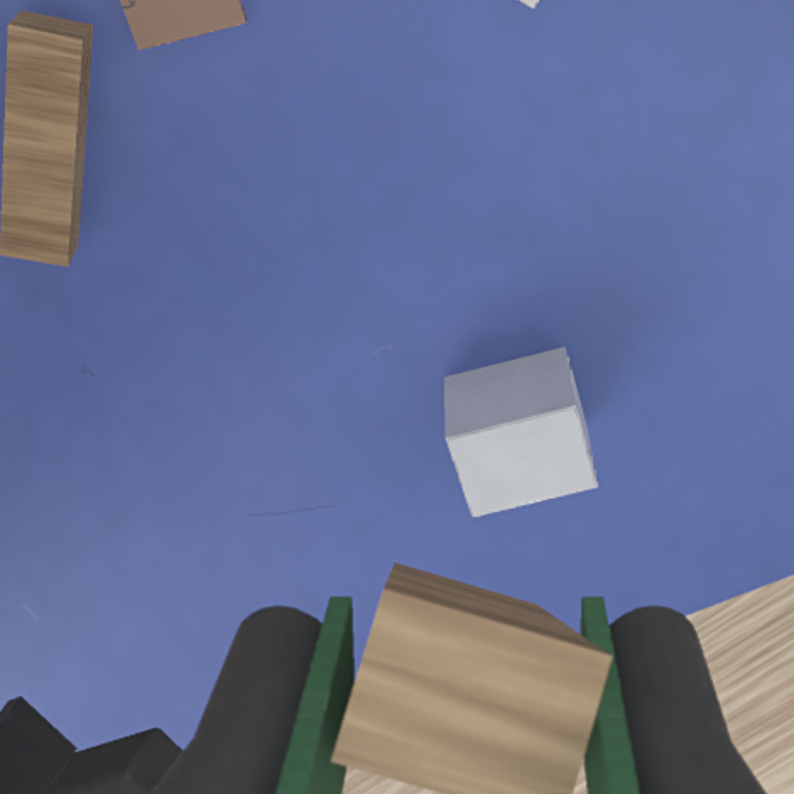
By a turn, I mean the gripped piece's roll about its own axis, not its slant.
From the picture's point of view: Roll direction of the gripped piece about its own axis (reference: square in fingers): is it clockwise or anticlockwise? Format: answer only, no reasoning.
clockwise
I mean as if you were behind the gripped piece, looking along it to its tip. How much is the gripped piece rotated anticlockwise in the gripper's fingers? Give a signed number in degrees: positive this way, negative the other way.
-17
